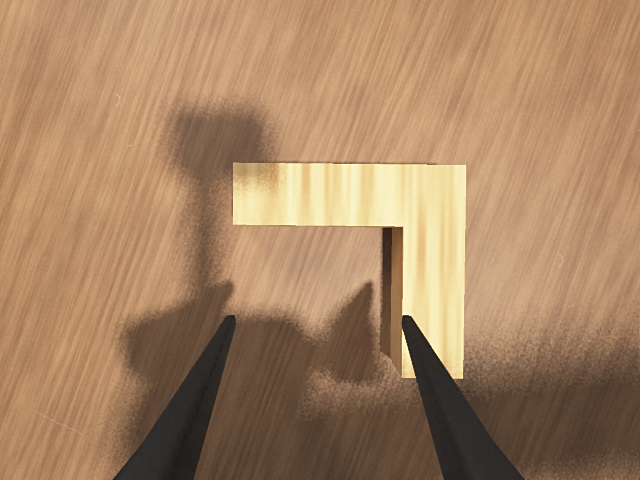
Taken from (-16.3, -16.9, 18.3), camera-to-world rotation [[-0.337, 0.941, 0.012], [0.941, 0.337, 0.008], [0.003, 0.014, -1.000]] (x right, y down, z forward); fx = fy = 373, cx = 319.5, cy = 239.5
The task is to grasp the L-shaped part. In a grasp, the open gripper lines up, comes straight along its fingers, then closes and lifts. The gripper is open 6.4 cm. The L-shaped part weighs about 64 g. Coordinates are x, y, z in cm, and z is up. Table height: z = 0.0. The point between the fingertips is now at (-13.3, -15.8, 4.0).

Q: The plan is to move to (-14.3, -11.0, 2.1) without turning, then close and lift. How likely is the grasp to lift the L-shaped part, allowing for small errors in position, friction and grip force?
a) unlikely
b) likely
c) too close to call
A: b

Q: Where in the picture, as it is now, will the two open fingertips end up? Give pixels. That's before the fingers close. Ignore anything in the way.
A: (358, 324) and (505, 324)

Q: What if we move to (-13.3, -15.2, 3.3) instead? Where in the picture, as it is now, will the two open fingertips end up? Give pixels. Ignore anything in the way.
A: (252, 320) and (411, 320)

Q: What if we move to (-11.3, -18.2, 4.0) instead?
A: (159, 346) and (325, 345)

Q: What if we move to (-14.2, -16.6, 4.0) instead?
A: (223, 288) and (390, 288)
